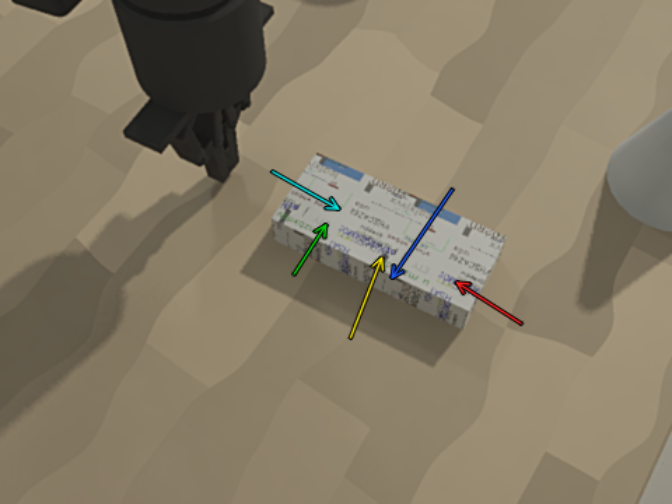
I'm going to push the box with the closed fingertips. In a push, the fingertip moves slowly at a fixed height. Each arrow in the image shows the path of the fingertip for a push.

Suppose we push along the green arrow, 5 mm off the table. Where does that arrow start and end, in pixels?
From (294, 274) to (325, 225)

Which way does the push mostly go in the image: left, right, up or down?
up

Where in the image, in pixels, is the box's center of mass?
(387, 238)

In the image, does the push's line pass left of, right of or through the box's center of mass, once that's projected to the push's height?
Left of it

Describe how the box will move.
It slides, and turns clockwise by about 25° (seen from above).
